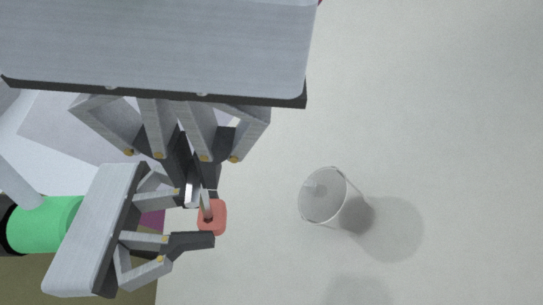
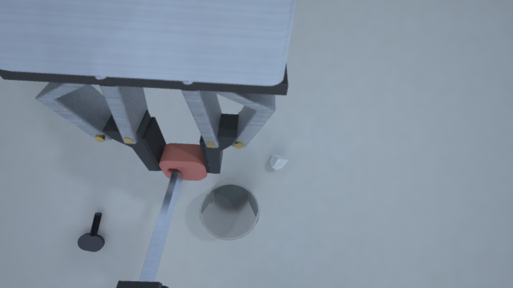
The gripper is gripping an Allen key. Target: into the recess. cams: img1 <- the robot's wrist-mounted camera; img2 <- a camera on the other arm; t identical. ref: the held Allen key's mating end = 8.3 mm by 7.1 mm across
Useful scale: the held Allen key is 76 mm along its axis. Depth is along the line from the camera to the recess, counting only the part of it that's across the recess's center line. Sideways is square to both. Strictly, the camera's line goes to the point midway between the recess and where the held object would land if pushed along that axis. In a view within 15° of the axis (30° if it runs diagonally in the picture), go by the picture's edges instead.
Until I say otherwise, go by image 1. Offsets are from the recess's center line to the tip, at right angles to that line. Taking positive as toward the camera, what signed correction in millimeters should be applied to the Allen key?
+2 mm
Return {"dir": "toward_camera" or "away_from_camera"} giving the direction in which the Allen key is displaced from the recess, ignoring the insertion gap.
{"dir": "away_from_camera"}
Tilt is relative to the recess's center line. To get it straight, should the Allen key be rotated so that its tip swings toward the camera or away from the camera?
Toward the camera
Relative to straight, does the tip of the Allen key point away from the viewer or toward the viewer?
away
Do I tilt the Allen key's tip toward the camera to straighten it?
Yes.
